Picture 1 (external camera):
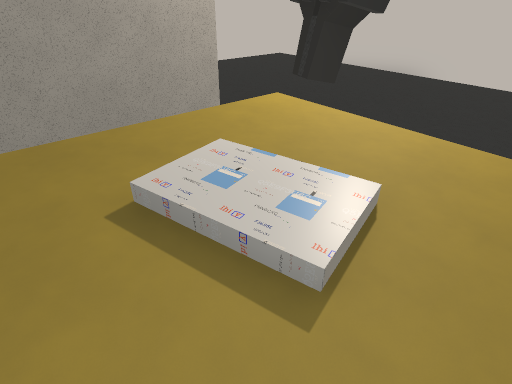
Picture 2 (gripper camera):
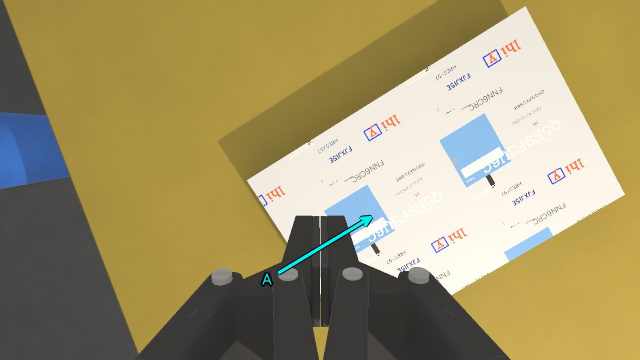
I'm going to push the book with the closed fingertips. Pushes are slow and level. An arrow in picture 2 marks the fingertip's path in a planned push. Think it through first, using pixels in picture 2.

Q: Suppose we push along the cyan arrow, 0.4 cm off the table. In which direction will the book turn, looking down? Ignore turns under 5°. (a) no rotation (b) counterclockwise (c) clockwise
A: Center of mass: (431, 185)
Path: (279, 272) to (370, 217)
Looking along the push, its line passes 0.1 cm left of the center of mass.
That leaves almost no lever to turn it.
Answer: a
